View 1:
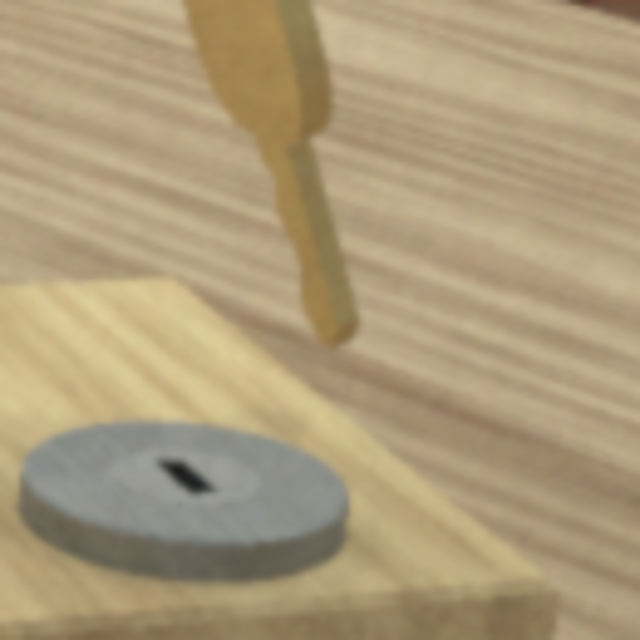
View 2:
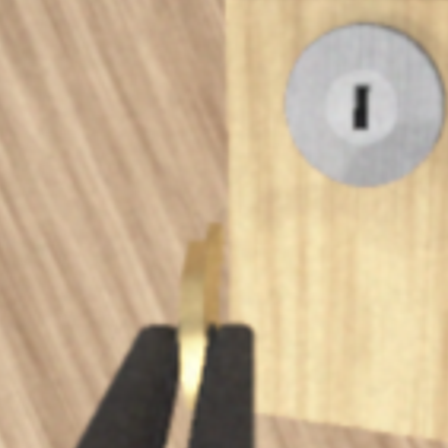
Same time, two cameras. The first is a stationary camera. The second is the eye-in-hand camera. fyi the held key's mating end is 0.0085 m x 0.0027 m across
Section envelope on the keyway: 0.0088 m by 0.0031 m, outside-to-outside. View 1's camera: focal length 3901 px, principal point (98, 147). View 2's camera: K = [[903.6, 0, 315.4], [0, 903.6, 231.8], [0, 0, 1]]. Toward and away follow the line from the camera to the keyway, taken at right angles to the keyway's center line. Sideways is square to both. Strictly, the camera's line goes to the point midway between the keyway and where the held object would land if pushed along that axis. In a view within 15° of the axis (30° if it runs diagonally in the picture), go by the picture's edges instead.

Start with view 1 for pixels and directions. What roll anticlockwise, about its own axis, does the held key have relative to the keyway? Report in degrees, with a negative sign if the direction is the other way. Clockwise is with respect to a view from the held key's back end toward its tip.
0
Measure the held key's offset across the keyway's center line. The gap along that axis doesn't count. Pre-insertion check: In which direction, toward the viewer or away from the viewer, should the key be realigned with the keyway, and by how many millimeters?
Toward the viewer, 38 mm
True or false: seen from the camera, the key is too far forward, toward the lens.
False
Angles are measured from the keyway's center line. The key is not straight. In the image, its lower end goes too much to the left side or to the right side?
right
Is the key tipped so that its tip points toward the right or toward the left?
Its tip points toward the right.
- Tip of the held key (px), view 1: (338, 342)
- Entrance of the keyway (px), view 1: (186, 477)
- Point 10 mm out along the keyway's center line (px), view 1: (195, 379)
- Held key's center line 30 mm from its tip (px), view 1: (265, 75)
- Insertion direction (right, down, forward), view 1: [-0.08, 0.96, 0.28]
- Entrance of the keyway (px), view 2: (361, 107)
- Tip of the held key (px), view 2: (217, 236)
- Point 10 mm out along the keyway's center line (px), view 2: (347, 113)
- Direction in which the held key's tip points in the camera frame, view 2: [-0.02, -0.40, 0.92]
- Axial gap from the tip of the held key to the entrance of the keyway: 2 mm
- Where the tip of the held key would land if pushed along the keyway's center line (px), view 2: (222, 233)
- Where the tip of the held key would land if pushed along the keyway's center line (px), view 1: (336, 364)
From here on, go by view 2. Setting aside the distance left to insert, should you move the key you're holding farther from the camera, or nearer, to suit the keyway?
Nearer
